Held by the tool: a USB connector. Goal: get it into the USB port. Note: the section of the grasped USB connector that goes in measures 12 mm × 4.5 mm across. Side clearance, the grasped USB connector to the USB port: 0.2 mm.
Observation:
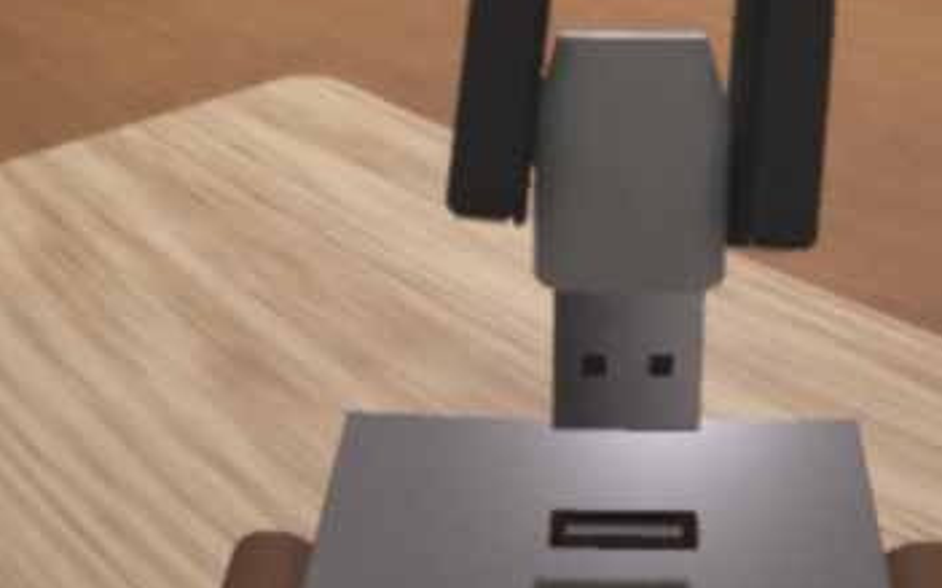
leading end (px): [625, 423]
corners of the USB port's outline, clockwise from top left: [549, 508], [697, 510], [699, 550], [547, 548]
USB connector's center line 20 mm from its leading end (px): [630, 184]
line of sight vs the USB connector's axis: 71°
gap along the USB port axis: 8 mm
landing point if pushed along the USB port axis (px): [622, 496]
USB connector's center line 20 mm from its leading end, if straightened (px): [631, 218]
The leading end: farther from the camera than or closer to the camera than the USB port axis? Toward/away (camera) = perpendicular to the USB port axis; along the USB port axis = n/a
farther
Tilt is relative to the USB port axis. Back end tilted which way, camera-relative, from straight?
Away from the camera.
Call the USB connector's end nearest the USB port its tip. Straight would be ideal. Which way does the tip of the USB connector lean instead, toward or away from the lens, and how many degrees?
Toward the lens, 21°
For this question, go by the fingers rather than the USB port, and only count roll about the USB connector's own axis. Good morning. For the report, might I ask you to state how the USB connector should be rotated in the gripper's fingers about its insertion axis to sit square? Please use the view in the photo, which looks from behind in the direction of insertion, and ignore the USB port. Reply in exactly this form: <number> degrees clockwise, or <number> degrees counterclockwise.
3 degrees counterclockwise
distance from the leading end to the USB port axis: 4 mm
